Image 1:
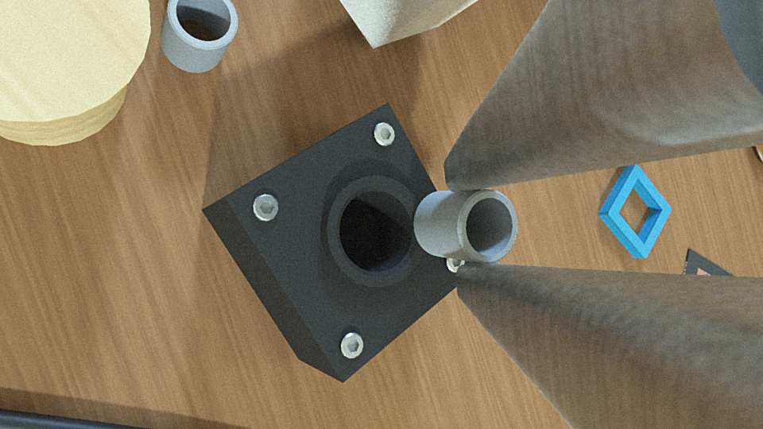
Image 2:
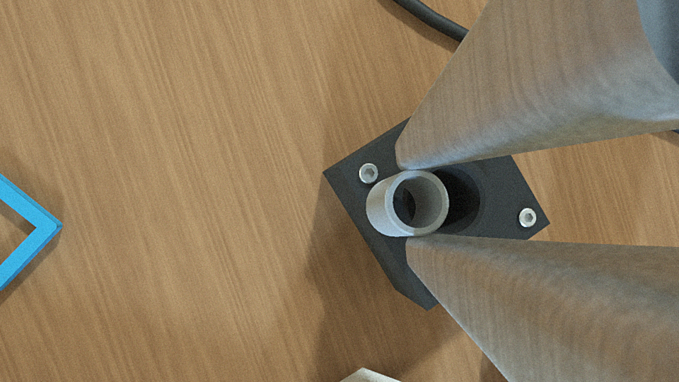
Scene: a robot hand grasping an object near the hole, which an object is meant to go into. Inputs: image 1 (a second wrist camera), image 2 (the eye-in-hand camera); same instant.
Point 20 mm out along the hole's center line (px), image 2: [489, 201]

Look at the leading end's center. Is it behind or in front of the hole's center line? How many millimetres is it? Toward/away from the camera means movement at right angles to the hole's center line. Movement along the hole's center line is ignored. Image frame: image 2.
15 mm in front
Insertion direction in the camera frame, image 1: [-0.46, 0.07, 0.89]
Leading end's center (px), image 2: [394, 207]
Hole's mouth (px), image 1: [379, 230]

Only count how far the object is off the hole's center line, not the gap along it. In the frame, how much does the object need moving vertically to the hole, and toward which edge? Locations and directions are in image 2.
2 mm, toward the top edge

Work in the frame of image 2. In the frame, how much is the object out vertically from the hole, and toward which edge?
2 mm, toward the bottom edge
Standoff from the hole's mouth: 1 mm
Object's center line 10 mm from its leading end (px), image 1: [469, 225]

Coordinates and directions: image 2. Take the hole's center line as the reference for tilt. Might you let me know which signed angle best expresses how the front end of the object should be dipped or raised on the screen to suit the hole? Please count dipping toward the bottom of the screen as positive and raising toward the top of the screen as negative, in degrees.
-5°

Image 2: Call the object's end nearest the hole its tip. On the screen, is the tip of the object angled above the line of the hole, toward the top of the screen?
No
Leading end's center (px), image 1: [442, 223]
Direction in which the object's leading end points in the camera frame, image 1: [-0.45, -0.02, 0.89]
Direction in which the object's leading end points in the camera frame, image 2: [-0.19, 0.10, 0.98]
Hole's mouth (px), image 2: [450, 200]
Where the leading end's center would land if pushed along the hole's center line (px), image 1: [440, 223]
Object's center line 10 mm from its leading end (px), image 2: [407, 204]
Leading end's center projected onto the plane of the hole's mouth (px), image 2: [393, 207]

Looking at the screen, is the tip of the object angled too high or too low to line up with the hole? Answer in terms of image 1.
Too high

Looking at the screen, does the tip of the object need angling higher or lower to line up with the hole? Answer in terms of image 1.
Lower
